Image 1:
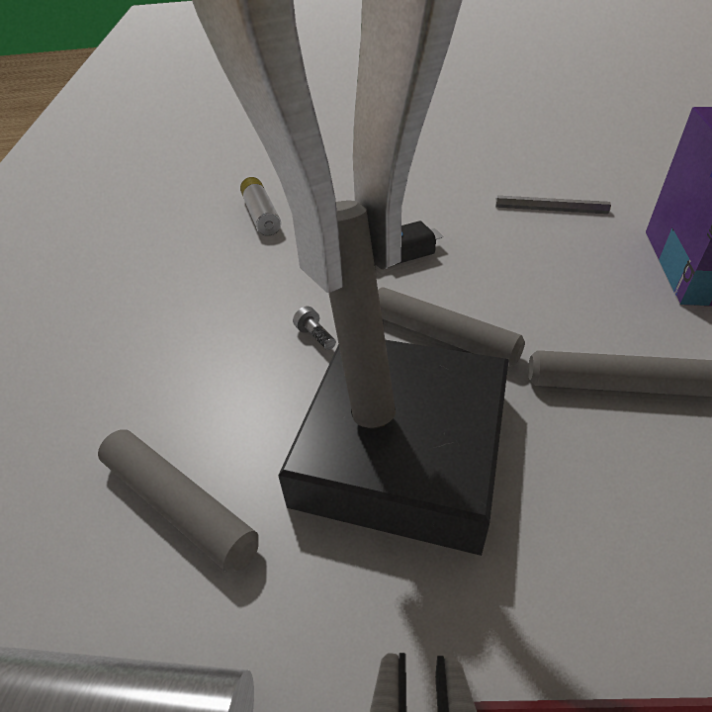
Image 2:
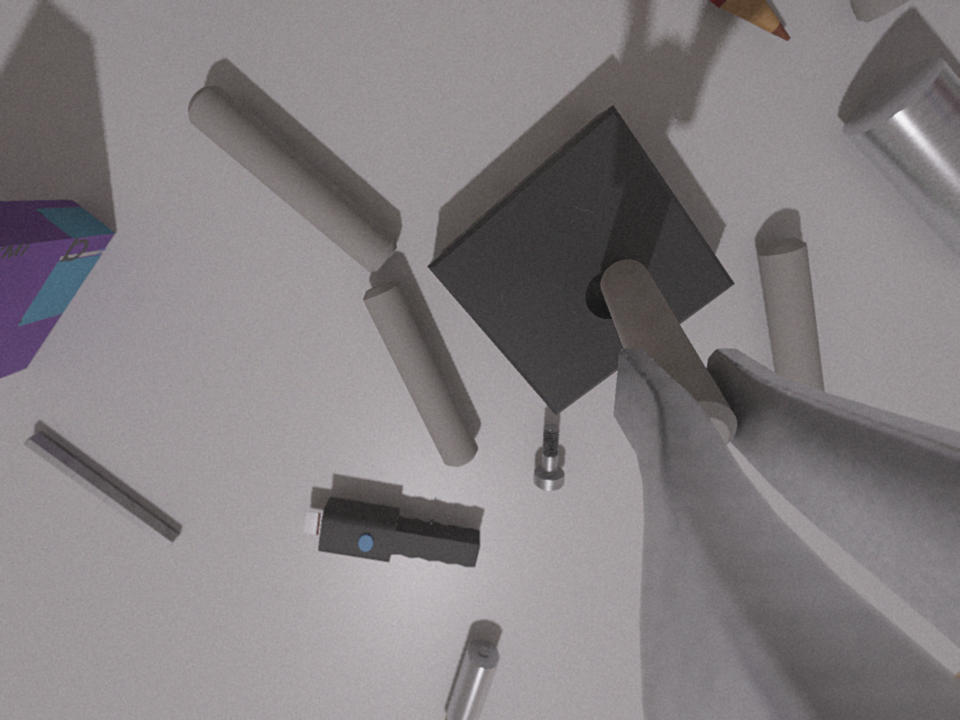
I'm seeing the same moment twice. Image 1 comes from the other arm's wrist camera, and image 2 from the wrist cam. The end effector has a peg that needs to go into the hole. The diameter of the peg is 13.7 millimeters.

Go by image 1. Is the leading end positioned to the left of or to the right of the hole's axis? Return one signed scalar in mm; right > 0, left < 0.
0.5
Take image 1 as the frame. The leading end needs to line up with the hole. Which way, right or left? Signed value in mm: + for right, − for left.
-0.5
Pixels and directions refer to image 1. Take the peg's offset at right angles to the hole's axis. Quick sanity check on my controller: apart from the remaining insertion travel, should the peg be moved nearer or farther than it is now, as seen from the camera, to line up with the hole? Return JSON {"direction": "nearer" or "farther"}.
{"direction": "farther"}
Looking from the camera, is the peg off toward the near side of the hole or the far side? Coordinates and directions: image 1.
Near side
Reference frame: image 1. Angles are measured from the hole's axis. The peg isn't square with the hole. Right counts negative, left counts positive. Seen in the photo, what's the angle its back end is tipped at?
6°
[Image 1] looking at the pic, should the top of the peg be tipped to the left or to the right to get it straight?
right
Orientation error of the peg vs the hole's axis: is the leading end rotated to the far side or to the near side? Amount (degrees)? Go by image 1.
13° to the near side
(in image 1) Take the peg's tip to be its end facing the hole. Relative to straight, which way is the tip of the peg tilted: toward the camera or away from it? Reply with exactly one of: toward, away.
toward
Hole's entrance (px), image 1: (373, 410)
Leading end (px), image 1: (375, 419)
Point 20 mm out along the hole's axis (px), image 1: (371, 367)
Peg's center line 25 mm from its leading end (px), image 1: (363, 352)
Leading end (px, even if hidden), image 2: (623, 279)
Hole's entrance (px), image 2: (610, 295)
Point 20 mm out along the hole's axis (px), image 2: (628, 310)
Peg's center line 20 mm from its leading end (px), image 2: (638, 310)
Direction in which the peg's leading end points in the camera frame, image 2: [0.04, -0.54, 0.84]
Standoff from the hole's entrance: 2.5 mm
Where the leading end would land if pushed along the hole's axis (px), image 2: (621, 277)
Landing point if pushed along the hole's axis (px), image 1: (375, 423)
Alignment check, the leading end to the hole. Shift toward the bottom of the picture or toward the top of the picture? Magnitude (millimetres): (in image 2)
5.2 mm down
